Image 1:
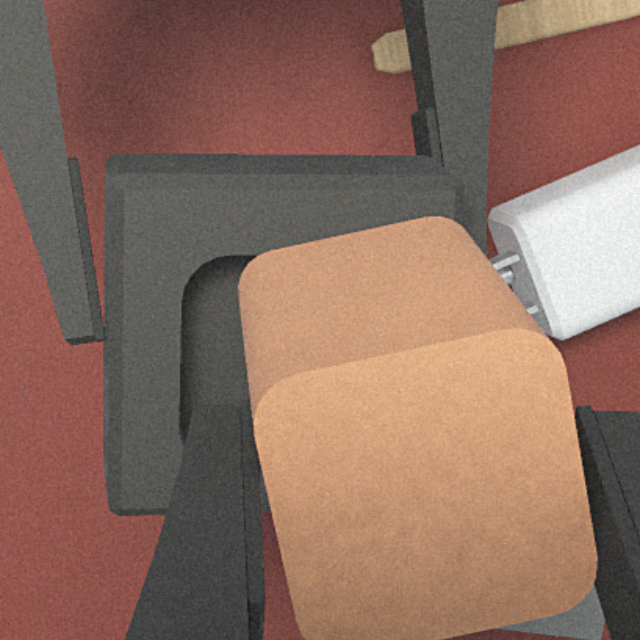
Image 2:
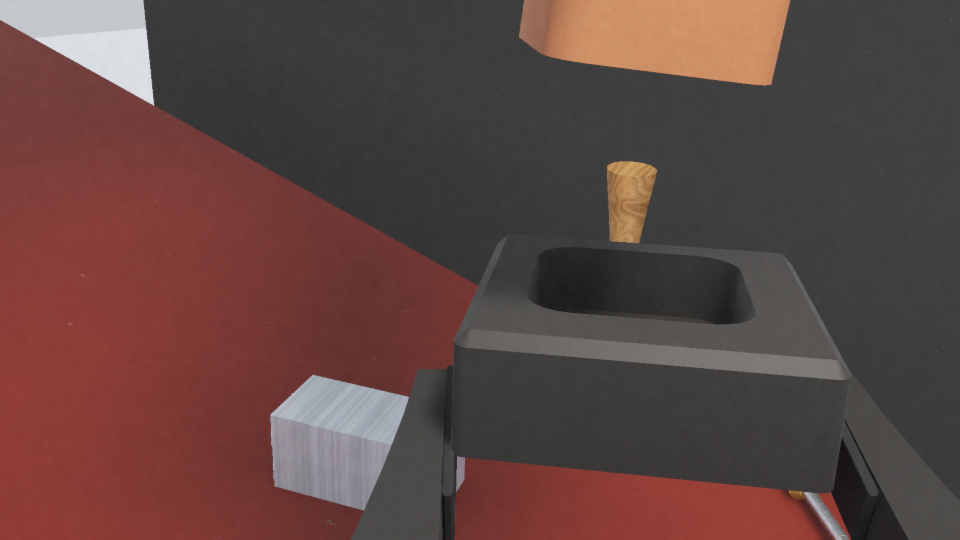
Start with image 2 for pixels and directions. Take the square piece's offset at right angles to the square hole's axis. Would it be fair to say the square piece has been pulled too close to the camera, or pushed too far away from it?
pulled
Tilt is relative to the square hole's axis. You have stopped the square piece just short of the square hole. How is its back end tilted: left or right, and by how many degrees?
Right, 6°
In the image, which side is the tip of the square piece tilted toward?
Left
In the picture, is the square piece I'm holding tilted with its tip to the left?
Yes
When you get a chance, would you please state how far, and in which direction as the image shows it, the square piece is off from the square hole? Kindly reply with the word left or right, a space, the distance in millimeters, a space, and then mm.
left 2.6 mm
